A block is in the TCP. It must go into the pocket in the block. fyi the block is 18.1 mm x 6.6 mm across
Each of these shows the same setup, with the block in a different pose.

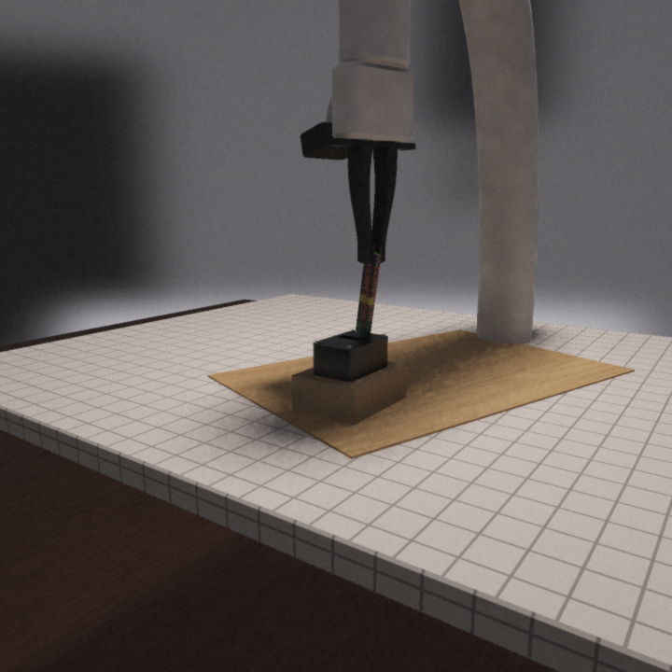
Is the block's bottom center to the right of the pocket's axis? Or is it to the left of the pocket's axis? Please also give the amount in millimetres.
12.7 mm right
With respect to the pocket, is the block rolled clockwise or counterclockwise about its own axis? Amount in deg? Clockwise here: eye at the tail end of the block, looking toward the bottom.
20 deg clockwise
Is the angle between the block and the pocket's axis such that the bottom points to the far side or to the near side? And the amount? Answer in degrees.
5 deg to the far side
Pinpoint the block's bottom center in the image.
(362, 332)
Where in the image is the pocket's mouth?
(350, 337)
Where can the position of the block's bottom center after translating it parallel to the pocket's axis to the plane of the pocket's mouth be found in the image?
(362, 334)

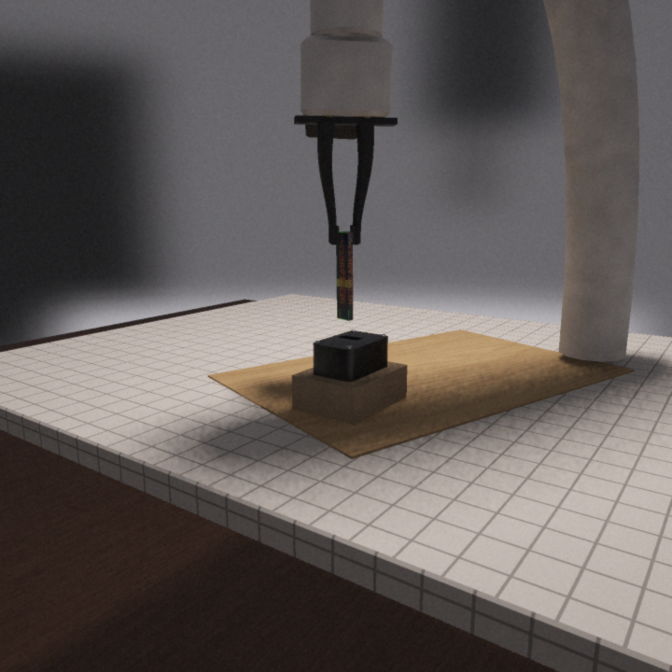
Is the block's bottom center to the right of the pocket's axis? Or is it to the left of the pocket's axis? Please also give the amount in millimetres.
5.1 mm left
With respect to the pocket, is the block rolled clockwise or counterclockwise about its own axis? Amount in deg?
17 deg clockwise
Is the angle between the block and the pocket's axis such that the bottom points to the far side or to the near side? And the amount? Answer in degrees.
1 deg to the near side
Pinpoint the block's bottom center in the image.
(344, 319)
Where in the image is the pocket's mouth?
(350, 337)
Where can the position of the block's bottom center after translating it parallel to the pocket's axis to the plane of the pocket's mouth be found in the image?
(344, 339)

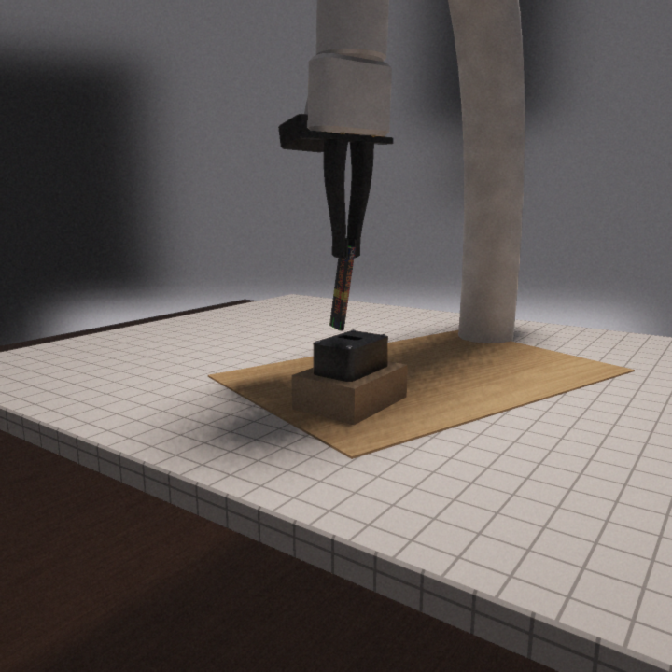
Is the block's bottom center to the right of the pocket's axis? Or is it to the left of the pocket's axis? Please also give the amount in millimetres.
13.5 mm left
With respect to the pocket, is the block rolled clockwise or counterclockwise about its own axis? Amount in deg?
20 deg clockwise
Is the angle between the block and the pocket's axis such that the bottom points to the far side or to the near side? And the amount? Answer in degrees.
3 deg to the far side
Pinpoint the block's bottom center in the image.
(336, 328)
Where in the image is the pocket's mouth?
(350, 337)
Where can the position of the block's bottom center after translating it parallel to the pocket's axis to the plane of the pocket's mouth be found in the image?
(336, 335)

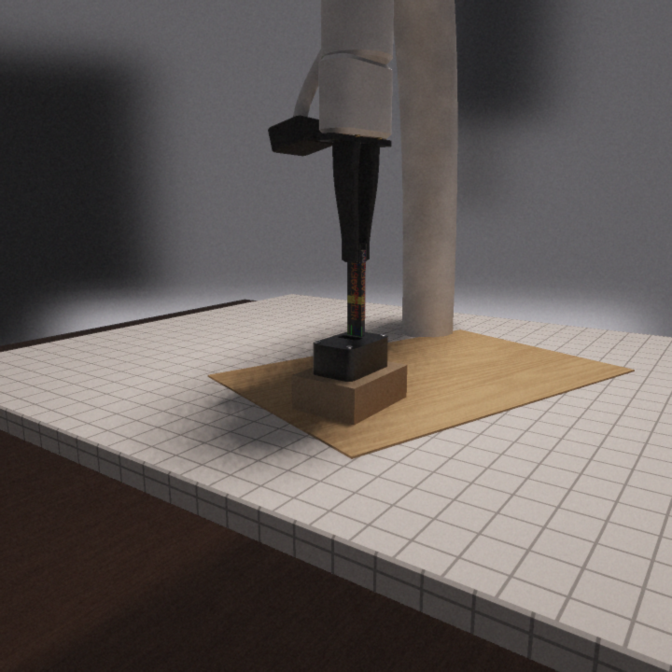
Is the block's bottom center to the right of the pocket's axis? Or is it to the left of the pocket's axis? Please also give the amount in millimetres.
5.7 mm right
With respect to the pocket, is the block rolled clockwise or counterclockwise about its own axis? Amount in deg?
6 deg clockwise
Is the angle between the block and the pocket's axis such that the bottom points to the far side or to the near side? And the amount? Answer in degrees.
0 deg
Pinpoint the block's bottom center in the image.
(355, 335)
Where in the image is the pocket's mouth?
(350, 337)
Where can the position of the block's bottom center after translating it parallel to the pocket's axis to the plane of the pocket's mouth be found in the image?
(355, 338)

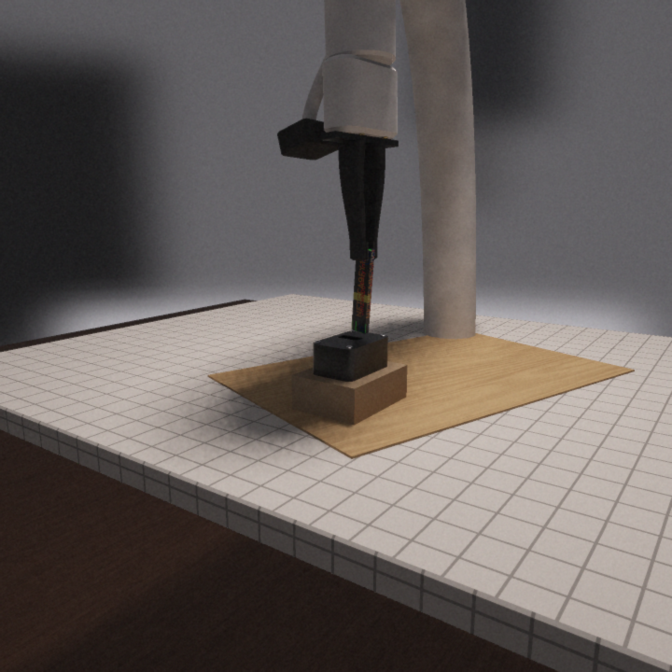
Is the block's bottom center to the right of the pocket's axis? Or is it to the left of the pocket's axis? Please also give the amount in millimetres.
9.6 mm right
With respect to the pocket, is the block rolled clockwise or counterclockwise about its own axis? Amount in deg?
6 deg clockwise
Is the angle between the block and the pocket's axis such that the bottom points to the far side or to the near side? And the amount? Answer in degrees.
6 deg to the far side
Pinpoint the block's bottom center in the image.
(359, 331)
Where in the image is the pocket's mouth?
(350, 337)
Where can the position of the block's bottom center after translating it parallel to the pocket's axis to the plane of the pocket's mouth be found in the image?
(359, 336)

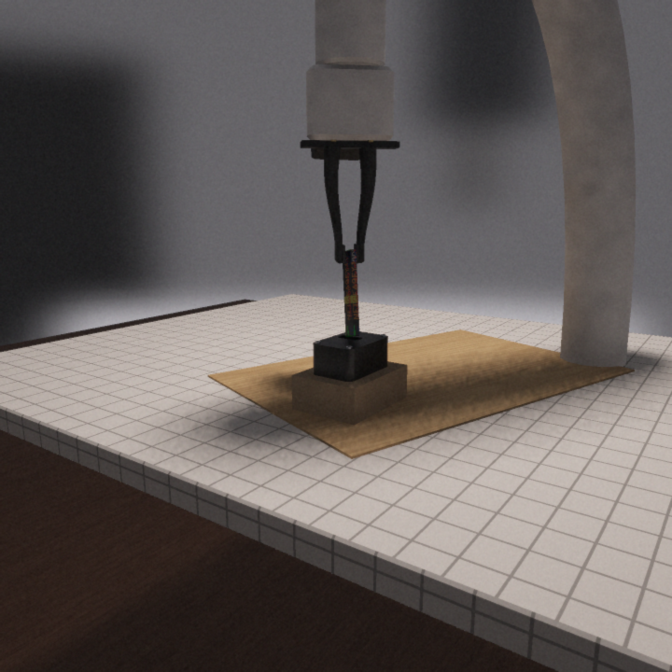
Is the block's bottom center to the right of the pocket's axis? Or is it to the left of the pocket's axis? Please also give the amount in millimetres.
2.5 mm right
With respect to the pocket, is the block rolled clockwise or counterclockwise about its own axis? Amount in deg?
27 deg clockwise
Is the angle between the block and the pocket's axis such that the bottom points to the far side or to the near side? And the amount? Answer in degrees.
13 deg to the near side
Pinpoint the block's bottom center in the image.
(352, 336)
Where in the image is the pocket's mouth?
(350, 337)
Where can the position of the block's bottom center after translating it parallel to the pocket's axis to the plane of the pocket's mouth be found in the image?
(352, 339)

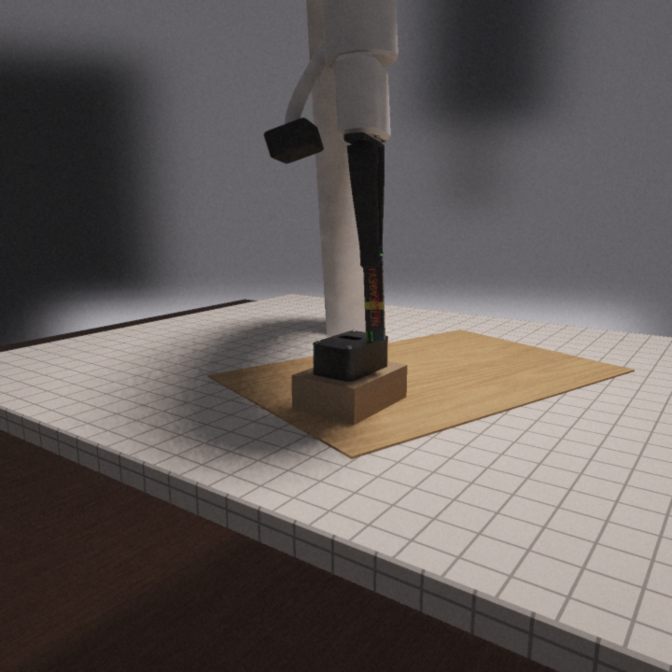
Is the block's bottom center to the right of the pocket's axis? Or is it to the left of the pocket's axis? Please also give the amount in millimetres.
24.9 mm right
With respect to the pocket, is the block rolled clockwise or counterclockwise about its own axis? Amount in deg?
21 deg counterclockwise
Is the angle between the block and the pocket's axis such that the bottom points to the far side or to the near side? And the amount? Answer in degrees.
4 deg to the far side
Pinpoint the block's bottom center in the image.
(375, 340)
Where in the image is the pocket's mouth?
(350, 337)
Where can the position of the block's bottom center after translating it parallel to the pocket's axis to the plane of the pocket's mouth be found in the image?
(375, 341)
